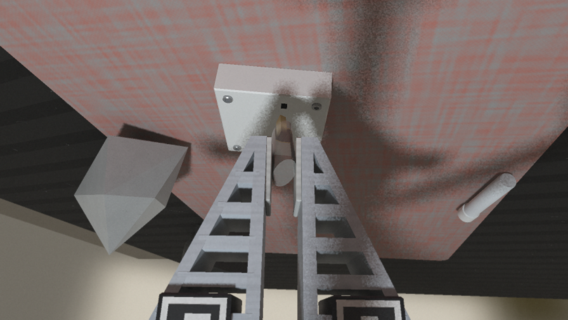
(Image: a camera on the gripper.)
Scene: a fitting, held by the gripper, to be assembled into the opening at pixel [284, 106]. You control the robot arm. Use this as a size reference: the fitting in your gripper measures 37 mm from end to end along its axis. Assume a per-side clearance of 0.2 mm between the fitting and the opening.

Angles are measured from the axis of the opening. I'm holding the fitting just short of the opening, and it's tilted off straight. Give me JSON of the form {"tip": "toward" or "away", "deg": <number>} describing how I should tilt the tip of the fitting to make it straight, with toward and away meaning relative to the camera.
{"tip": "toward", "deg": 33}

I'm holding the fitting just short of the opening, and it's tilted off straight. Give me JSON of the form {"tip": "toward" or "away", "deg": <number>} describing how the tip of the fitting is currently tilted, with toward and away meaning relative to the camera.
{"tip": "away", "deg": 33}

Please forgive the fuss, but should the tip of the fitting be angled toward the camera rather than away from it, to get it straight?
Yes

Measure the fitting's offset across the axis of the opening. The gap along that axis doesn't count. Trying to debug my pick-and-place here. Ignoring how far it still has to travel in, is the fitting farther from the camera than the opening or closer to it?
Closer

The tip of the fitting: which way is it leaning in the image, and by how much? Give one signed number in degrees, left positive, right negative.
4°

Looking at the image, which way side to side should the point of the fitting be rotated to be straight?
Right

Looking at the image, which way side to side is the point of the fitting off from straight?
Left
